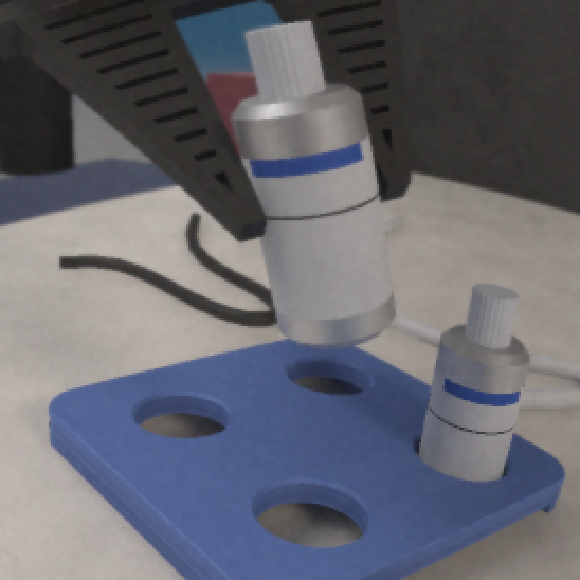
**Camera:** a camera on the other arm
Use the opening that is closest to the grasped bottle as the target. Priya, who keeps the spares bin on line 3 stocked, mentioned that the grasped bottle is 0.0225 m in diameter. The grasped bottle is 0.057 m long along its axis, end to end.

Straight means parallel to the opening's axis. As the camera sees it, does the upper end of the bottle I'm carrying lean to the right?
No
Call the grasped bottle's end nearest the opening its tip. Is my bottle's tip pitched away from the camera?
Yes.
